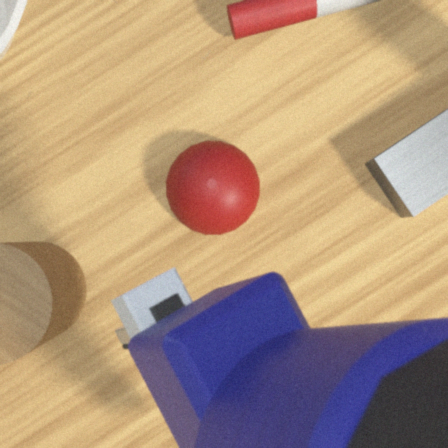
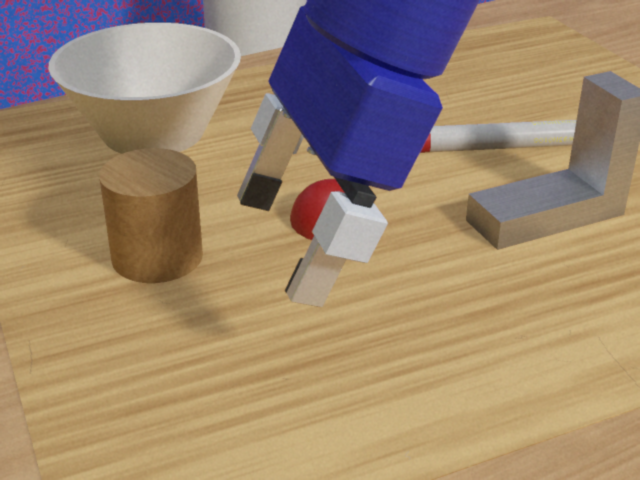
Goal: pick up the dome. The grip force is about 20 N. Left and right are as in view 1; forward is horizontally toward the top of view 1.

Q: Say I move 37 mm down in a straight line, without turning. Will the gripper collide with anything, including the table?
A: No.
